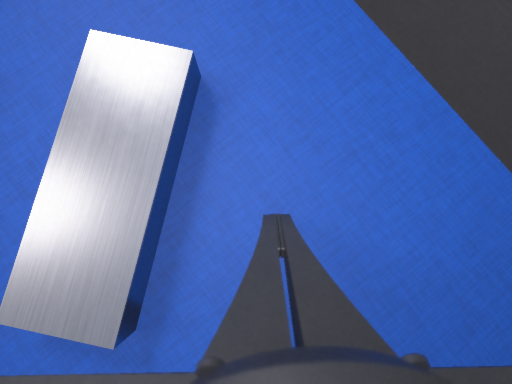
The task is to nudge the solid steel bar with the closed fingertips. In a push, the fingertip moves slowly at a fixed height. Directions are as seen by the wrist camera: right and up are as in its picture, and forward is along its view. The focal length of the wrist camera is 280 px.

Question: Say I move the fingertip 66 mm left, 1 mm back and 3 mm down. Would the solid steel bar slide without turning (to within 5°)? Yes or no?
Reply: No

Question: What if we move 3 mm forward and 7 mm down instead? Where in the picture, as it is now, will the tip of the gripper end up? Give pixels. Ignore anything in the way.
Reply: (275, 234)

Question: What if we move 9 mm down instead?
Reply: (276, 239)

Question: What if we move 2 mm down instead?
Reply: (276, 221)

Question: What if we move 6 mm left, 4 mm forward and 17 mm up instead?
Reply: (261, 176)

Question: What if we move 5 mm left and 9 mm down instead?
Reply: (264, 240)
